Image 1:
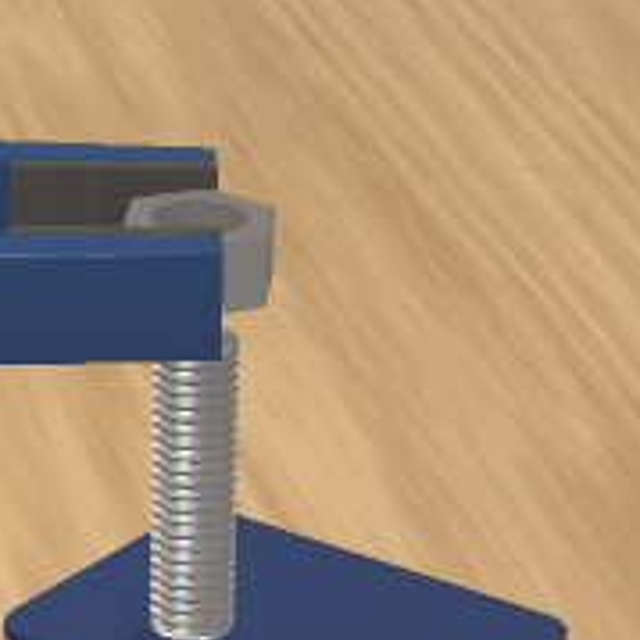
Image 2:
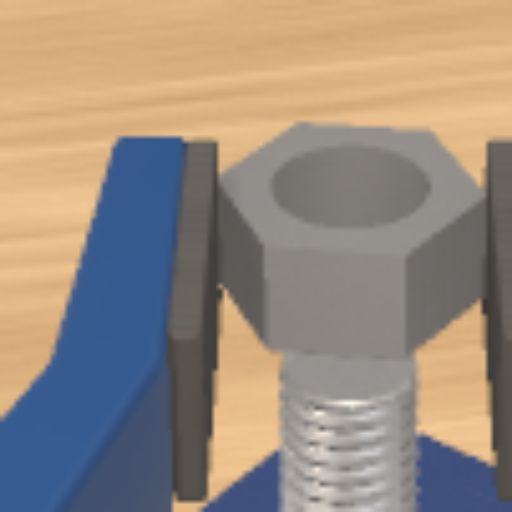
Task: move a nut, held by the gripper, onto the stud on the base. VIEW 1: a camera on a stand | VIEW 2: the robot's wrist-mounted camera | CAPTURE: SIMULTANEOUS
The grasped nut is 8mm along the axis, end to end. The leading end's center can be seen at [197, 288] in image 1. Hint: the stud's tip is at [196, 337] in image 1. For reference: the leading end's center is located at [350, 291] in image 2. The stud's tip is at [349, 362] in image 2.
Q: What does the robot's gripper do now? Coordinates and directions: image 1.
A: It's lined up and straight, so push it straight on.
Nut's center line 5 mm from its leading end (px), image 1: [198, 246]
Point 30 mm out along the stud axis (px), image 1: [200, 83]
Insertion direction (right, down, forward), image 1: [-0.04, 0.90, 0.44]
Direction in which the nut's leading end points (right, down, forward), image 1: [-0.04, 0.90, 0.44]
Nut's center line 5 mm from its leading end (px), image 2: [350, 230]
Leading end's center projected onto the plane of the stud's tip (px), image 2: [350, 362]
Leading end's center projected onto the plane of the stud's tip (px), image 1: [197, 337]
